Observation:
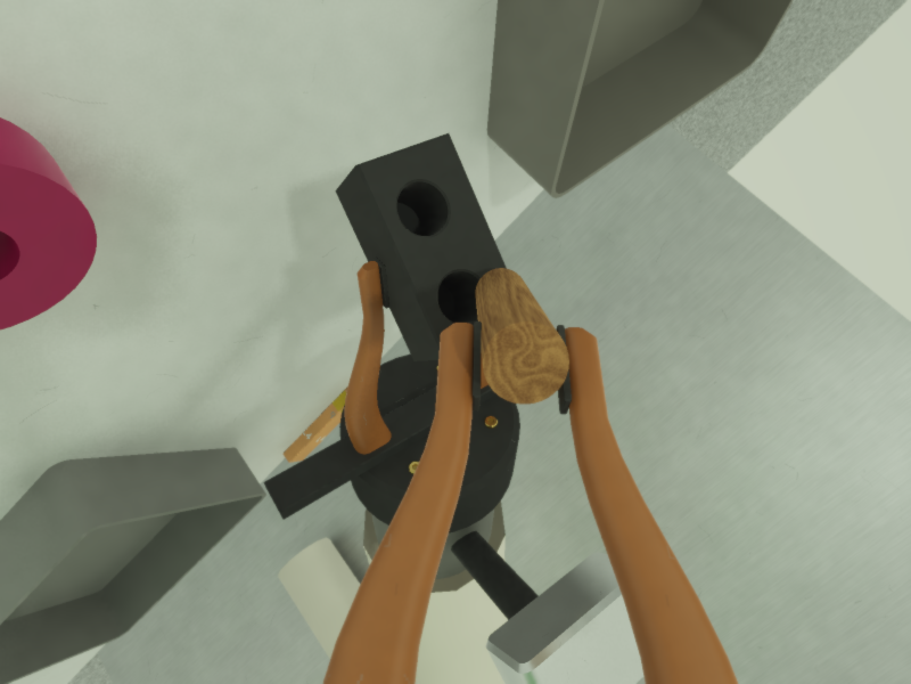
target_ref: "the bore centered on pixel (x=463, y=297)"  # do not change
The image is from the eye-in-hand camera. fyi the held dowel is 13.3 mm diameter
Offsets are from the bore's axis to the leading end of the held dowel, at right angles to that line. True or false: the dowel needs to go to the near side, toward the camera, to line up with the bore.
True
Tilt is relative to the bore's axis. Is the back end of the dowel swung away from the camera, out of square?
No
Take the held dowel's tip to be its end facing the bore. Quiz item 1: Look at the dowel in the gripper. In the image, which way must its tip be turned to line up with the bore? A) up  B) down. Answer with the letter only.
B
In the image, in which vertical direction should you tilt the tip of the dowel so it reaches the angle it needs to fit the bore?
Down
